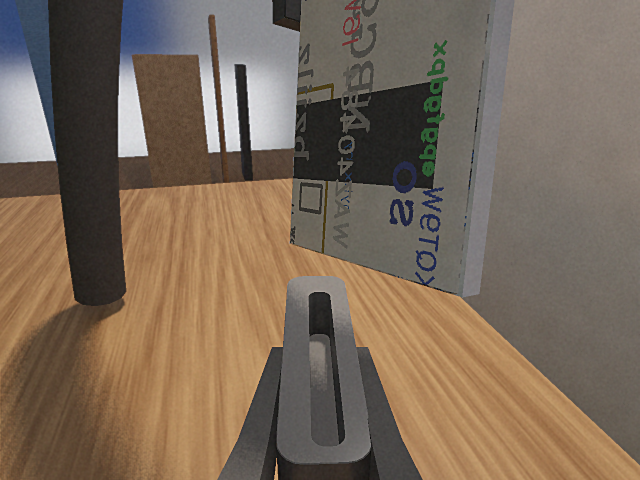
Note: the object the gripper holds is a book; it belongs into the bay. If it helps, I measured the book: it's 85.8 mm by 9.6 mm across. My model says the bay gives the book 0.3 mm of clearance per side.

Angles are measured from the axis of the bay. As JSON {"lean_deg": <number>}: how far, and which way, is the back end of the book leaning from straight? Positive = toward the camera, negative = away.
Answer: {"lean_deg": -15}
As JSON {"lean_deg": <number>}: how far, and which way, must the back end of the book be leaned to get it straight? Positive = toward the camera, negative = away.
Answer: {"lean_deg": 15}
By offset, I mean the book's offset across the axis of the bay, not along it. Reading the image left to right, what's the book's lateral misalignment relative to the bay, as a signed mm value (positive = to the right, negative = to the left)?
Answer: +13.6 mm
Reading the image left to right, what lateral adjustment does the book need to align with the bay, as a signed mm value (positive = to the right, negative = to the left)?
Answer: -13.6 mm
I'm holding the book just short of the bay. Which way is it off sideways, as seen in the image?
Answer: Right.
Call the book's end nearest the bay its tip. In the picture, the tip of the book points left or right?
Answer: left
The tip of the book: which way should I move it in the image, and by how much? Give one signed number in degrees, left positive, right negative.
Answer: -2°
